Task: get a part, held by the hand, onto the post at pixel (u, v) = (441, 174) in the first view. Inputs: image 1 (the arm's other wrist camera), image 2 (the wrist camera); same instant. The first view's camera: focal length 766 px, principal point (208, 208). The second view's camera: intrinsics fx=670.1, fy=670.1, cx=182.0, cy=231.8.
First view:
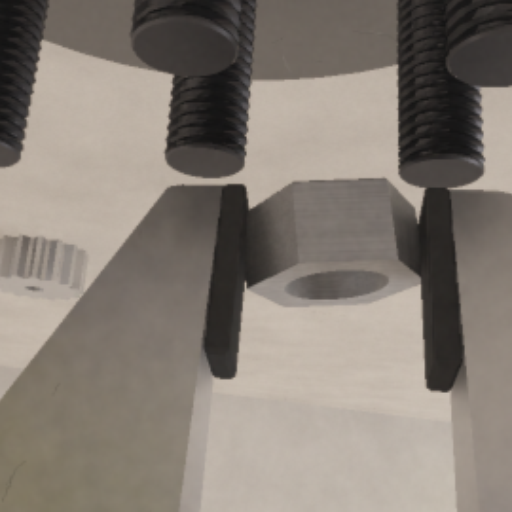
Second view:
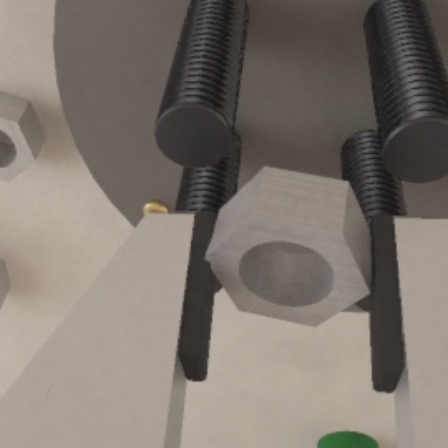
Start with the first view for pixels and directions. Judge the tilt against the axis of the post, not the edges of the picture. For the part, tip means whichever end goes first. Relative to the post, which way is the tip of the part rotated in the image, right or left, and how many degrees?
Left, 7.0 degrees
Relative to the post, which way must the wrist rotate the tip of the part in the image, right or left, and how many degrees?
Right, 7.0 degrees
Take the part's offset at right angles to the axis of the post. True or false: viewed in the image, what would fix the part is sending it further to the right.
True
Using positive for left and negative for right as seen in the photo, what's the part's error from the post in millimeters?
+12.2 mm
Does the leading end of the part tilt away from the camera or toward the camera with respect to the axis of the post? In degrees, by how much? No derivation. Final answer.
away, 0.9°
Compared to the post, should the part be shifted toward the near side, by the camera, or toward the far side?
Toward the far side, 8.0 mm.
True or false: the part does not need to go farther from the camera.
False
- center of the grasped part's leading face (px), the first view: (328, 209)
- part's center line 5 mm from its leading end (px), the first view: (333, 253)
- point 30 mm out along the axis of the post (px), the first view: (448, 444)
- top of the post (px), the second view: (192, 138)
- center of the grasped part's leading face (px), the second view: (296, 222)
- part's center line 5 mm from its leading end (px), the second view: (290, 252)
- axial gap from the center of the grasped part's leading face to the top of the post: 7.2 mm
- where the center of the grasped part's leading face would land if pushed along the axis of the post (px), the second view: (296, 184)
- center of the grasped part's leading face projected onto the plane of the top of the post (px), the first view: (330, 147)
